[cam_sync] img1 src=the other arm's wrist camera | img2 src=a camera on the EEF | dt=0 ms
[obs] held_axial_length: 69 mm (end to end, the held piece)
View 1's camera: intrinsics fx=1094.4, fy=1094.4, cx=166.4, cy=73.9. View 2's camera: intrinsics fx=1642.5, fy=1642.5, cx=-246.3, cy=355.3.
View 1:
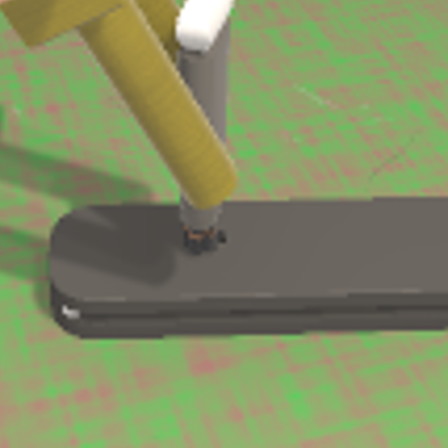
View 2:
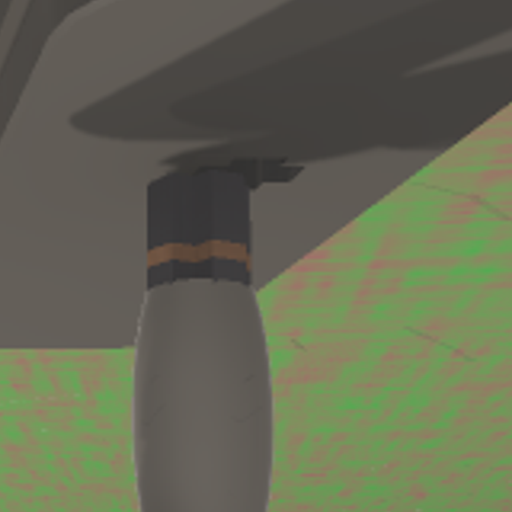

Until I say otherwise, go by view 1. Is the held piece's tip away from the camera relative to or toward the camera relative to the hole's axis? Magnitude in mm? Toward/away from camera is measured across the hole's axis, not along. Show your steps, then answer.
View 1: tip at (199, 245), hole at (208, 237)
View 2: tip at (198, 183), hole at (245, 174)
Let g be the gap along the axis, d the offset away from view 1's camera, and s the offset to the right in view 1
s ≈ -2.0 mm
In view 1 it looks -1.9 mm out along the axis: 0.74 g + 0.67 d = -1.9
In view 2 it looks -3.3 mm across the axis (right is positive): 0.92 d - 0.38 s = -3.3
Solving: g = 1.4 mm, d = -4.4 mm
Final answer: Toward, 4.4 mm

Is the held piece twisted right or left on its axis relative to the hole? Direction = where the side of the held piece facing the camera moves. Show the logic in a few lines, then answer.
Across its tip, its midline runs from (185, 241) to (213, 248)
Matched to the hole, that would run from (184, 245) to (214, 244)
So it's rolled about 22° left
Final answer: Left

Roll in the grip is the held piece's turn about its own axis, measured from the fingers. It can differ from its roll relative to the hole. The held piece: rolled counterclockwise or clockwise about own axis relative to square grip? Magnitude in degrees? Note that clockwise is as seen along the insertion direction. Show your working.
Across its tip, its midline runs from (185, 241) to (213, 248)
Square in the fingers, that would run from (184, 245) to (214, 244)
So it's rolled about 22° clockwise
Final answer: Clockwise, 22°

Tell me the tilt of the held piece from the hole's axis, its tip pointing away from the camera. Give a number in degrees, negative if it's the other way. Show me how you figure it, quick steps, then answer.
If it were straight, the held piece would be seen about 47° from end-on
It's seen about 45° from end-on
Its rear end leans 47 - 45 = 2° toward the camera, so its tip points away from the camera
Final answer: 2

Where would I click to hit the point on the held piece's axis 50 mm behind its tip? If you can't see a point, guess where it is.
(204, 67)

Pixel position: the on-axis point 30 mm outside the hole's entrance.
(211, 133)

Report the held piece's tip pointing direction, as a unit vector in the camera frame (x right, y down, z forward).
[0.00, 0.81, 0.58]

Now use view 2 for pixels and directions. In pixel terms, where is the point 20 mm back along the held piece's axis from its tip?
(202, 457)

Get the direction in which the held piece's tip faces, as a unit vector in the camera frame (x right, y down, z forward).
[0.04, -0.98, 0.19]

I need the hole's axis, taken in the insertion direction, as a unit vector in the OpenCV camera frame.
[0.00, -0.98, 0.19]

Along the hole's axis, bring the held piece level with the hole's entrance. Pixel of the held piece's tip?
(197, 165)

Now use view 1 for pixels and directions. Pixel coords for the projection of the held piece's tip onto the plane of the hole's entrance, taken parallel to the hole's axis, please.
(199, 249)
